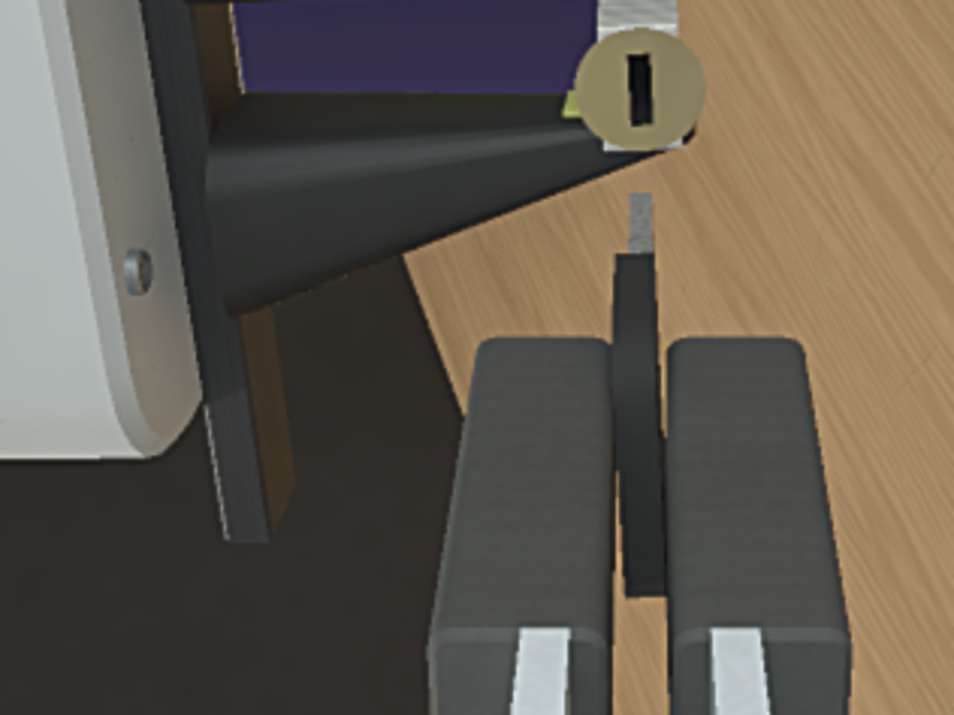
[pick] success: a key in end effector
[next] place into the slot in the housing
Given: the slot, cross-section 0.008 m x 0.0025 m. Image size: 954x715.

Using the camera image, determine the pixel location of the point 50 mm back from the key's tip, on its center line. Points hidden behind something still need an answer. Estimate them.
(639, 458)

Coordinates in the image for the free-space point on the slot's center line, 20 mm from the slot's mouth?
(640, 165)

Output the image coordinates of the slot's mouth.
(640, 89)

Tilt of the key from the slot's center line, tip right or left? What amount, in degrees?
0 deg

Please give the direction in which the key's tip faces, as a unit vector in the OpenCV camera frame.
[0.01, -0.35, 0.94]

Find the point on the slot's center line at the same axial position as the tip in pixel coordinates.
(640, 150)

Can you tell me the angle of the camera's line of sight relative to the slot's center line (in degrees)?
21 deg

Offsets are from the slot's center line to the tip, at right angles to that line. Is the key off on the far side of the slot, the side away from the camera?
Yes

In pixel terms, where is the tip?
(643, 219)

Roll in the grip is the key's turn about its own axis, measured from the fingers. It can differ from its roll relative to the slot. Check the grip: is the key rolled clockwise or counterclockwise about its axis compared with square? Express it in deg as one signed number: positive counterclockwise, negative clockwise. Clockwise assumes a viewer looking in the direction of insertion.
3

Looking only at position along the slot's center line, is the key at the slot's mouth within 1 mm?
no

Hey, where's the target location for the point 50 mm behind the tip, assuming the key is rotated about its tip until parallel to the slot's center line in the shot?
(643, 502)

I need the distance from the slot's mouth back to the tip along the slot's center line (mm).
16.3 mm

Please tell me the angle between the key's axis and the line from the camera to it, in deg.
20 deg

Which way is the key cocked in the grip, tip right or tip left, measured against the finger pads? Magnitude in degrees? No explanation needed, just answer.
0 deg

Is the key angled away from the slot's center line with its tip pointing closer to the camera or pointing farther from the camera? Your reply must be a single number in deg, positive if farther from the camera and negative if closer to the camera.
4

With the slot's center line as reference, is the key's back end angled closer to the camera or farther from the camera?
closer
